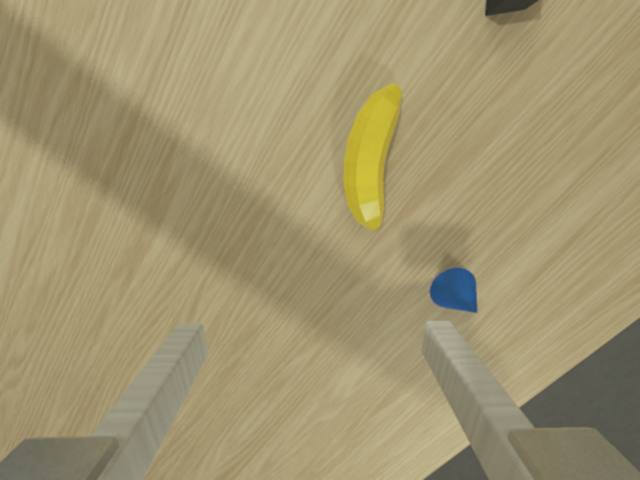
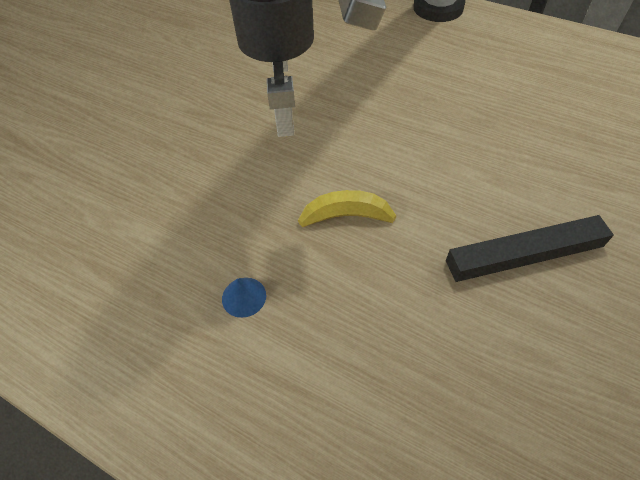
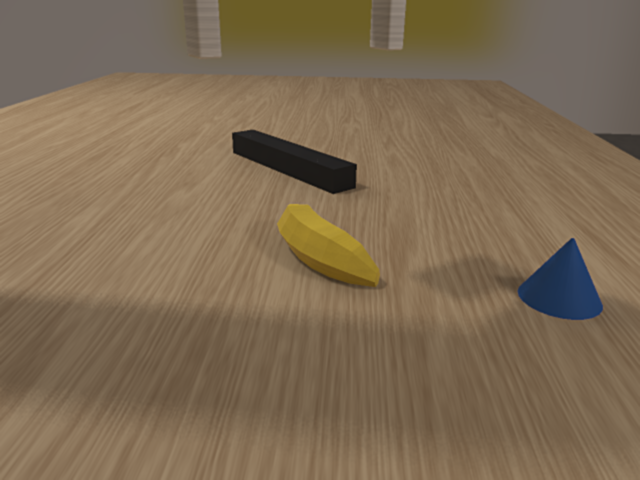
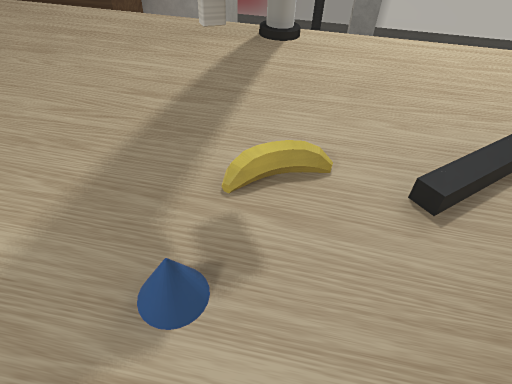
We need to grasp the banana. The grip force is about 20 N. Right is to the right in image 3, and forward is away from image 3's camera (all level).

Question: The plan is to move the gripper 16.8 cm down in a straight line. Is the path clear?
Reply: No
